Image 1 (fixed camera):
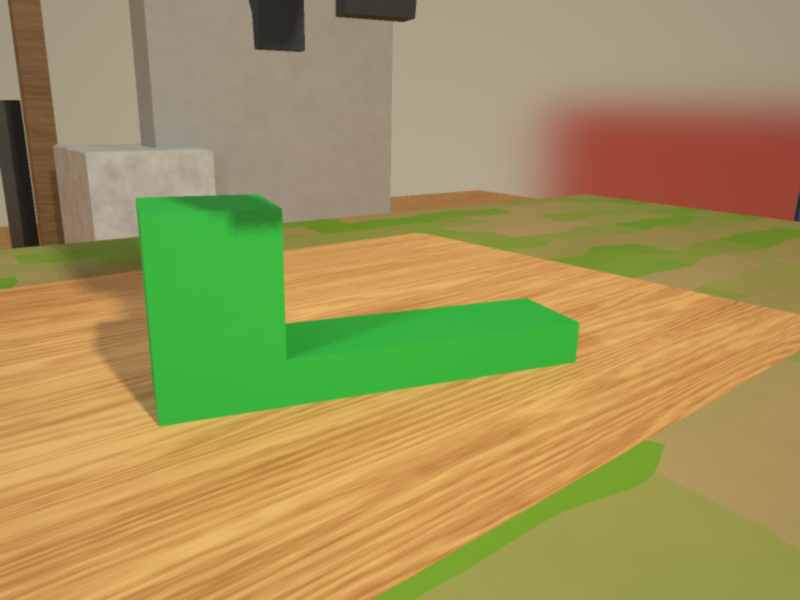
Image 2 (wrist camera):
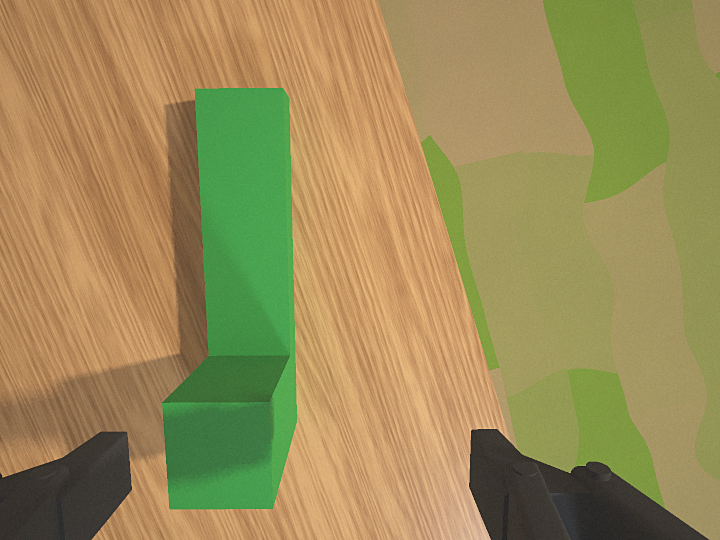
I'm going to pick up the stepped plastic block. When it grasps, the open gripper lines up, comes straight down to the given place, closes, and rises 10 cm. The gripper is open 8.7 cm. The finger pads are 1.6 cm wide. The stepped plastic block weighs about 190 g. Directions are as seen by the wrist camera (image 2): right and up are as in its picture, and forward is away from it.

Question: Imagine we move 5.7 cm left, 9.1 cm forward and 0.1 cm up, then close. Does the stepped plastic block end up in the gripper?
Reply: Yes.
